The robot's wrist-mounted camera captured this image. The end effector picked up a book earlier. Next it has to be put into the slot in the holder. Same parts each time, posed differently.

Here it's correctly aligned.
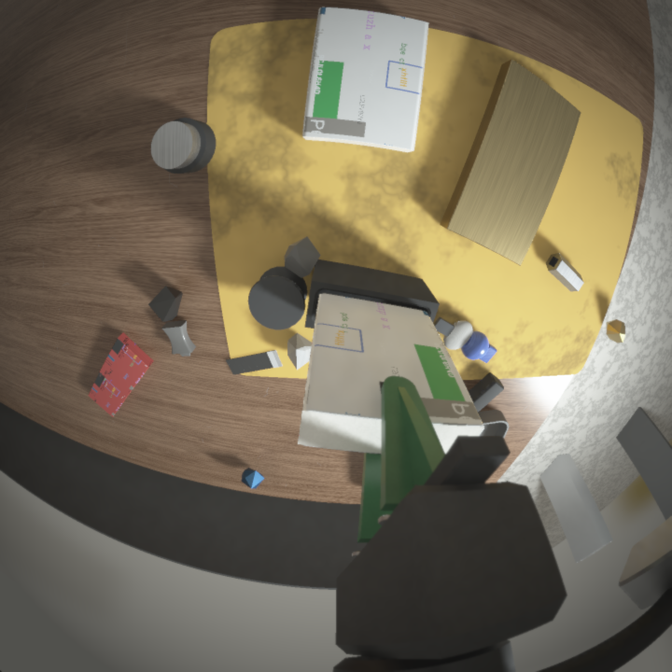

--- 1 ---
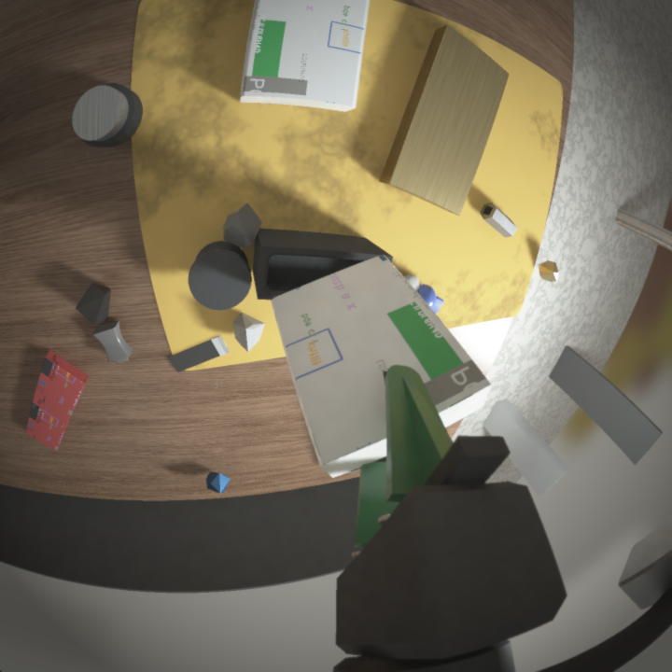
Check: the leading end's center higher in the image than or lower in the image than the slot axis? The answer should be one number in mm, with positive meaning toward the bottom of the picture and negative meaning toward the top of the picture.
3.8
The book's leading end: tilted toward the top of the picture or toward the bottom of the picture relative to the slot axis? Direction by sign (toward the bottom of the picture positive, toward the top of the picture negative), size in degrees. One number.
-10
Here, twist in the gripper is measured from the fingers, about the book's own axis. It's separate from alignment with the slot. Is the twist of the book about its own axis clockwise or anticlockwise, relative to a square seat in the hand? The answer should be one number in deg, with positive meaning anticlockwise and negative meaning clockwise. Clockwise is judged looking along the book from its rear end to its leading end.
28

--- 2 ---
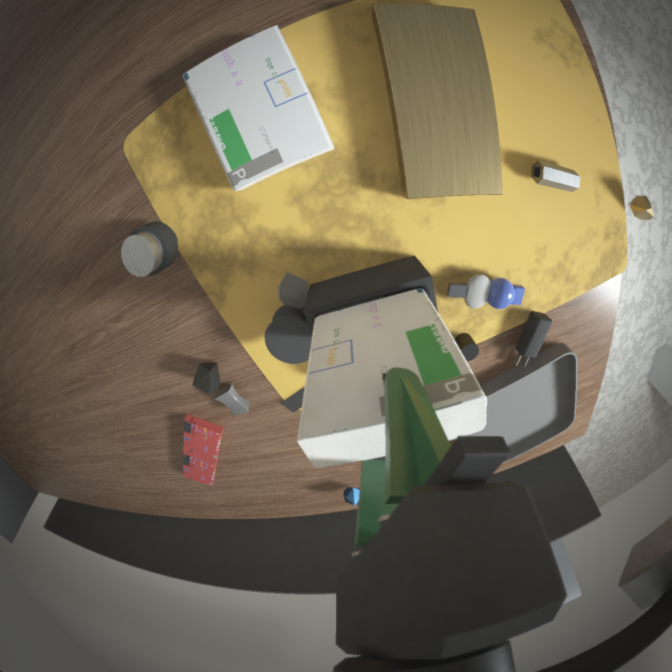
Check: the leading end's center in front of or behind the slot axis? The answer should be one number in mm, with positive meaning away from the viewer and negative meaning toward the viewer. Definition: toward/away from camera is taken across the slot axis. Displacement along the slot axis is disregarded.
-0.5
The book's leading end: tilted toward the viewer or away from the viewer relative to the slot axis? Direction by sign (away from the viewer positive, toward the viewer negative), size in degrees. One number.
0
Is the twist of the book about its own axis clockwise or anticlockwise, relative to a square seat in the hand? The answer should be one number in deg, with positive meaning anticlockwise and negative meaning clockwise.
28

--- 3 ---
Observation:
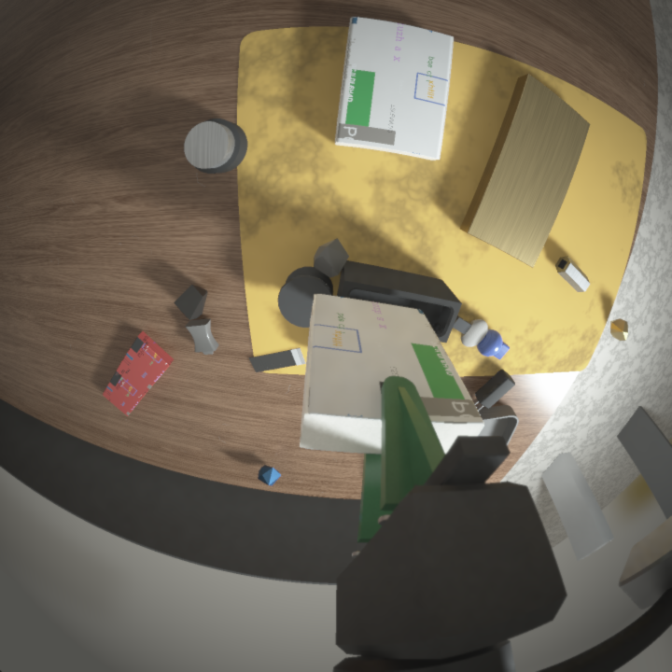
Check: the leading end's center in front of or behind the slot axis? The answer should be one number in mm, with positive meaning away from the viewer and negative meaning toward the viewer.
-12.4
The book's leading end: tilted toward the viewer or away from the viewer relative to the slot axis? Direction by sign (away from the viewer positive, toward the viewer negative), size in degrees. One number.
-1
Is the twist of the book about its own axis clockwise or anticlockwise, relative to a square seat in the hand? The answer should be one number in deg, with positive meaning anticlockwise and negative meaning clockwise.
0

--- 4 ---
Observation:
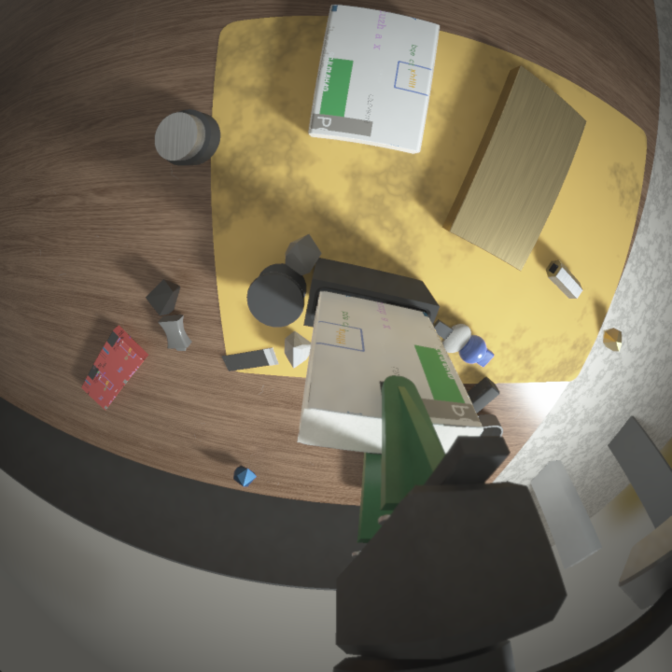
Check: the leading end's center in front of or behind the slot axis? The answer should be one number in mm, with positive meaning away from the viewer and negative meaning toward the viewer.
0.0
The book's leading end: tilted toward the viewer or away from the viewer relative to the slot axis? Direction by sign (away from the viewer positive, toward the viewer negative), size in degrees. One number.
0
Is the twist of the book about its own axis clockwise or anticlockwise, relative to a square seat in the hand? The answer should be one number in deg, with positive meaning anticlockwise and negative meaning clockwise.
-2

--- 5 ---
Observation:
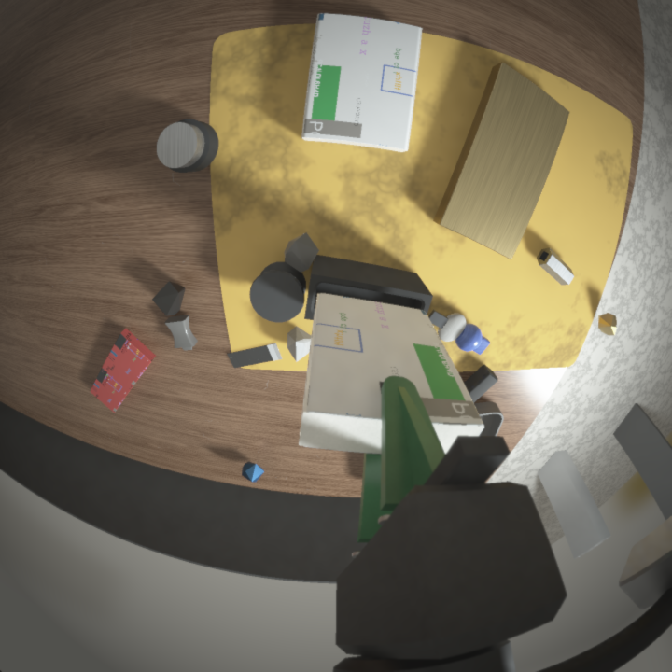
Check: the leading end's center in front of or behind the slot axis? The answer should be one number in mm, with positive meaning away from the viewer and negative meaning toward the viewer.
0.1
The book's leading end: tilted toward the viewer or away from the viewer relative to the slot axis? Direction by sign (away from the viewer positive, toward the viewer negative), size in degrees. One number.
0
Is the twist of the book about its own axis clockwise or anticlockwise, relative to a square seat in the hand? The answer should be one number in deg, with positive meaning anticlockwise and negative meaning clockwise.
0
